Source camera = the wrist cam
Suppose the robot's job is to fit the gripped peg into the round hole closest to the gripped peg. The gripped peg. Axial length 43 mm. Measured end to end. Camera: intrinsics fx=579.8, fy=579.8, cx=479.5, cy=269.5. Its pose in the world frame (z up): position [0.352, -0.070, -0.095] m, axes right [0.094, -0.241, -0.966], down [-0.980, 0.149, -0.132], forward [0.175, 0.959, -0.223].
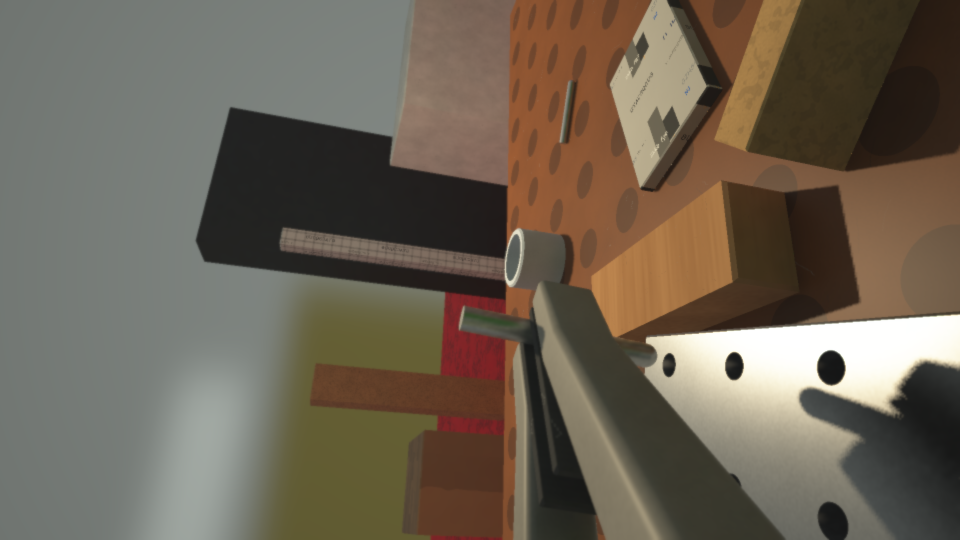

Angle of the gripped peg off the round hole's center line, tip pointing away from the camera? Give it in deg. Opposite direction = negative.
-6

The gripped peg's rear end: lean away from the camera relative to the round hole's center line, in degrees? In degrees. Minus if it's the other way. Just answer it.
6
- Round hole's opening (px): (734, 366)
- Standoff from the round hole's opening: 19.2 mm
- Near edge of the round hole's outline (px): (743, 367)
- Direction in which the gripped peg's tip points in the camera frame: [0.97, 0.21, 0.11]
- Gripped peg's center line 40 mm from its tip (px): (474, 320)

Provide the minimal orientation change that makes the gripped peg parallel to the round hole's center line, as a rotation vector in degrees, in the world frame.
[5, -5, 0]
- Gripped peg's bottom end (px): (655, 357)

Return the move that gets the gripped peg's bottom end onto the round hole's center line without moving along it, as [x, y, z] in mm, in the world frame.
[0.0, -0.1, 0.0]
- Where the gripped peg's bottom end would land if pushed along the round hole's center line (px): (733, 366)

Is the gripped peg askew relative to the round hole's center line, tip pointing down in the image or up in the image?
Down

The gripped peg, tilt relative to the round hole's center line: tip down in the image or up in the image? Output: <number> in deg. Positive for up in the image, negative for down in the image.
-5

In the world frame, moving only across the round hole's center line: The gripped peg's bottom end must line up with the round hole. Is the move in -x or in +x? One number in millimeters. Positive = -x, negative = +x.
0.0
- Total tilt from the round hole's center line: 8 deg
